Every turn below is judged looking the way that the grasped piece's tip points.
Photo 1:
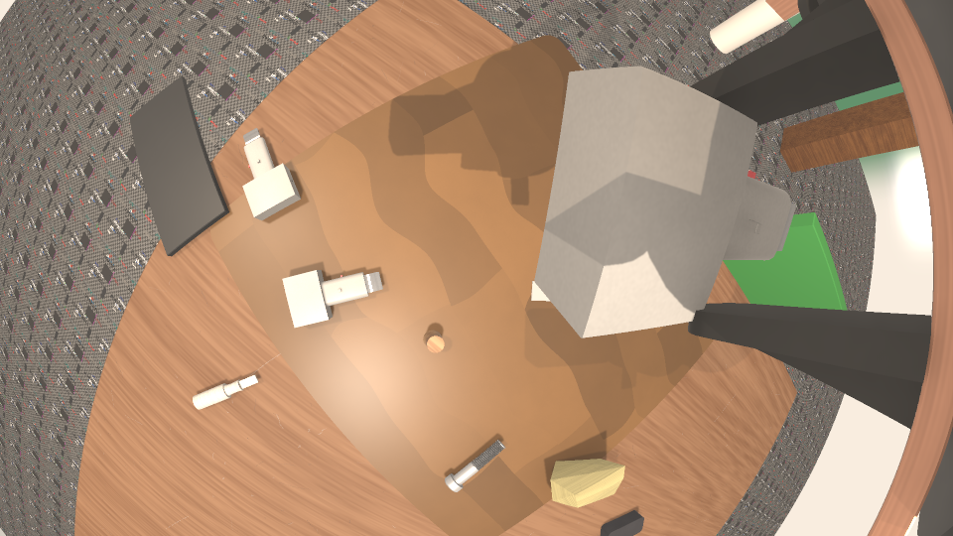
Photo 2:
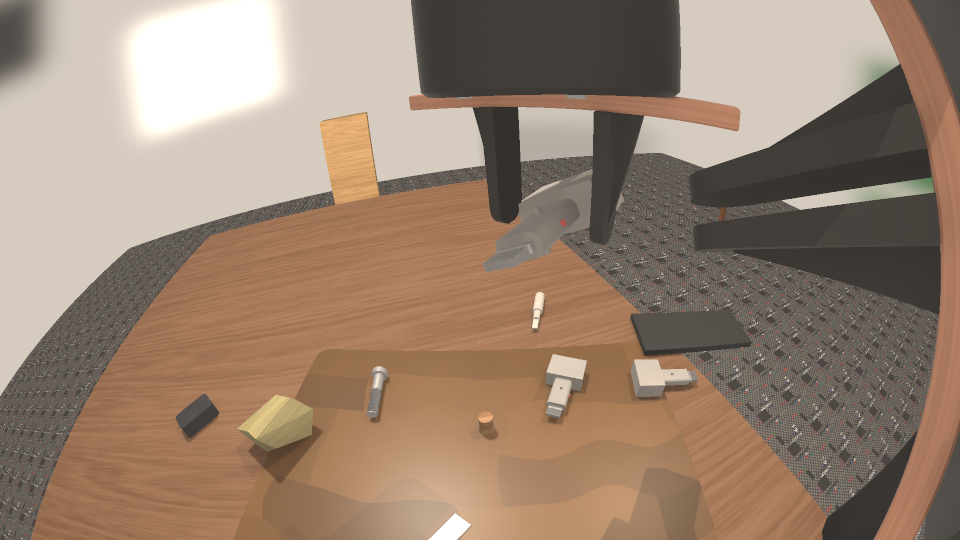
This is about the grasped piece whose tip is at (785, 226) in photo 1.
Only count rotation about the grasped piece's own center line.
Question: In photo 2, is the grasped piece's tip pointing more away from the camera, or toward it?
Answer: toward
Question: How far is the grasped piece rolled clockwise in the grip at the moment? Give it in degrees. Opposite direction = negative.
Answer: 26
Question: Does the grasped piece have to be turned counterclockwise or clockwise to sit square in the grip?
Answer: counterclockwise
